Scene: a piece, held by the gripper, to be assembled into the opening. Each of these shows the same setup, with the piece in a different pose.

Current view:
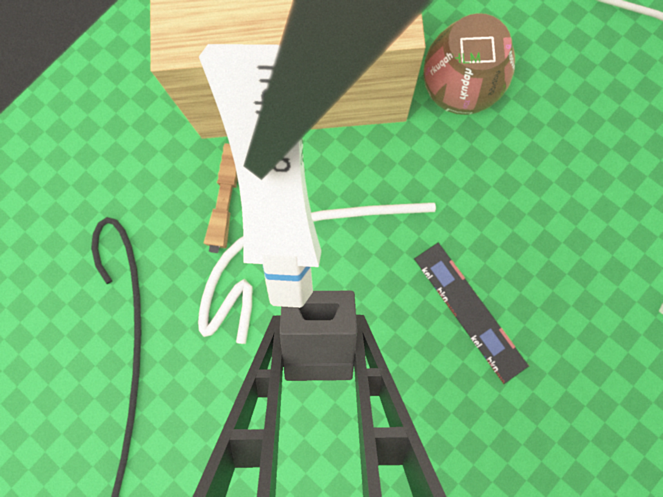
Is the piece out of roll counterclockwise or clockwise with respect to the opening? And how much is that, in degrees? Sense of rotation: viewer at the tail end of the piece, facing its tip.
Clockwise, 7 degrees
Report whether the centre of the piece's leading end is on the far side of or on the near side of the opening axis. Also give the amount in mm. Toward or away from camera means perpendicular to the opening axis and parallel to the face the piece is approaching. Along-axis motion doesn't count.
Near side, 7.7 mm
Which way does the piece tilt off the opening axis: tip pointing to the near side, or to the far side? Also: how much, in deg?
Near side, 3 degrees
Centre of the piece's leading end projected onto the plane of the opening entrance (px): (291, 334)

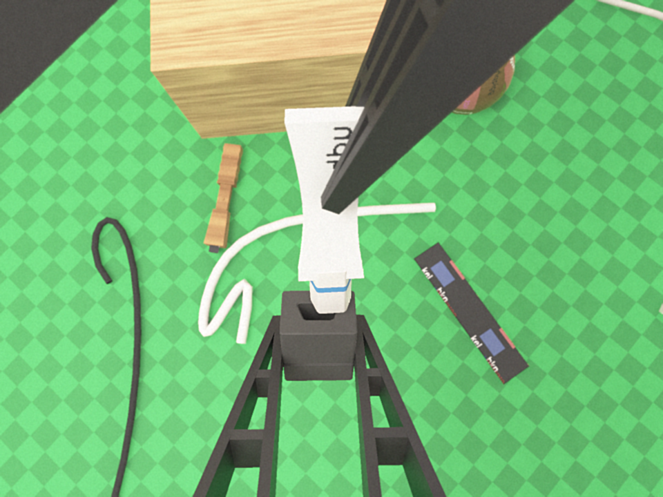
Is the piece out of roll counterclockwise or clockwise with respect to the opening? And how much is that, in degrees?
Counterclockwise, 2 degrees
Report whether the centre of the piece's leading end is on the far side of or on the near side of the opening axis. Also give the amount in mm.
Far side, 1.8 mm
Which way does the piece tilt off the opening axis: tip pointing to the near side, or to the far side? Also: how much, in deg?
0 degrees
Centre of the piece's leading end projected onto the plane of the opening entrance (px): (331, 305)

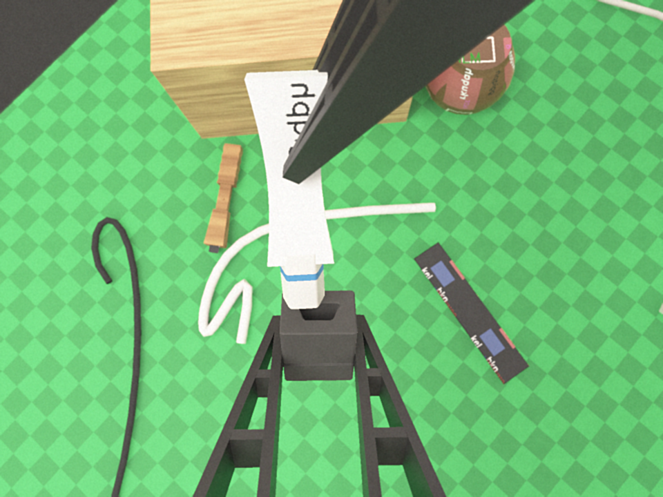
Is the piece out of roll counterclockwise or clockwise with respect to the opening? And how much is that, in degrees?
Counterclockwise, 1 degree
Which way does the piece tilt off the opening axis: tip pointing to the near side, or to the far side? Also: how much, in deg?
Near side, 14 degrees
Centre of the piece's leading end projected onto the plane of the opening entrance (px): (304, 310)
